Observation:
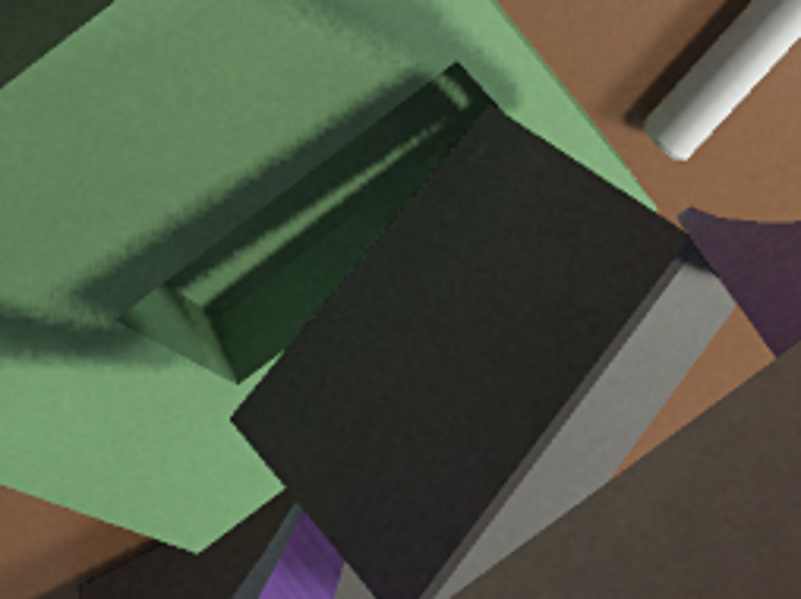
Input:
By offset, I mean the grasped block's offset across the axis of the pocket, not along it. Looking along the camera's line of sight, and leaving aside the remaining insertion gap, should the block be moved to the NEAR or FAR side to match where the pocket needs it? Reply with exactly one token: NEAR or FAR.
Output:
NEAR
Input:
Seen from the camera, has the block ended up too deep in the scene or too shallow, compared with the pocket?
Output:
Too deep
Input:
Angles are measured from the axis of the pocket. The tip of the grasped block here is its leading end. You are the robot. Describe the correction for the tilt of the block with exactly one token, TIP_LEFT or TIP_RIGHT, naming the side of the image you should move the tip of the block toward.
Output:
TIP_RIGHT
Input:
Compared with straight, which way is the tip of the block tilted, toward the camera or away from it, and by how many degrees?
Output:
Away from the camera, 2°
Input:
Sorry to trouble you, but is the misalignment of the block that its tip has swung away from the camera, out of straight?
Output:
Yes
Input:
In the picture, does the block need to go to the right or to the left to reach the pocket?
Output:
It needs to go to the left.
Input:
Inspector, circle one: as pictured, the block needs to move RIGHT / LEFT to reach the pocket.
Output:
Left
